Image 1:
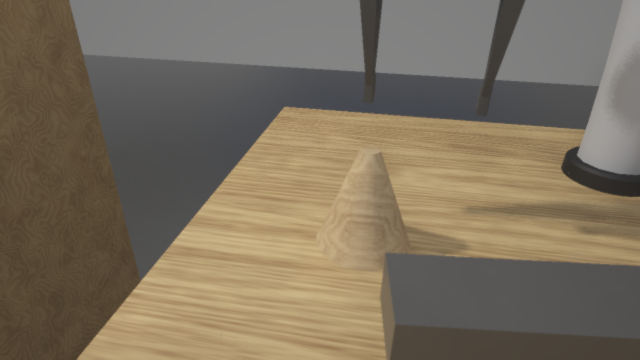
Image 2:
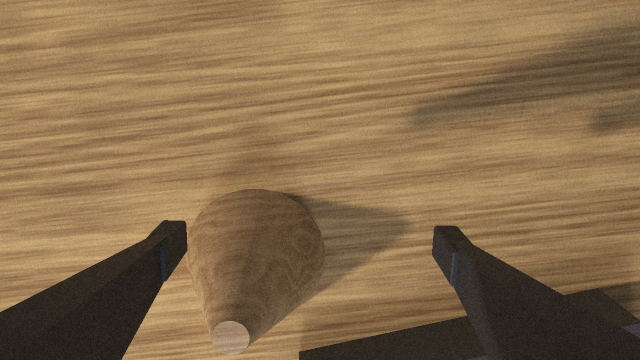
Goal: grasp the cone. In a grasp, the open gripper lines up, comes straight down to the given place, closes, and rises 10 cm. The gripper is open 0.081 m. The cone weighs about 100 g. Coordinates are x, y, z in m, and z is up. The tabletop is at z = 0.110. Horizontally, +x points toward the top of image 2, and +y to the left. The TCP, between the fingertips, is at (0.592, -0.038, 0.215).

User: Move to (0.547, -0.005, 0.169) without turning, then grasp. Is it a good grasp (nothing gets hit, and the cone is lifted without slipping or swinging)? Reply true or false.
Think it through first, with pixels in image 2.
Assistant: Open fingertips: (144, 296) and (327, 299)
Their height above the table: 0.059 m
Way in: clear.
The fingers overlap it by 0.025 m from their tips.
Width at the pads: 0.033 m
Once gripped, the pads press on it about 20° from head-on.
Weight: about 100 g
Center of mass: (249, 275), 0.005 m horizontally from the middle of where it's gripped
The pads can hold that.
Answer: true
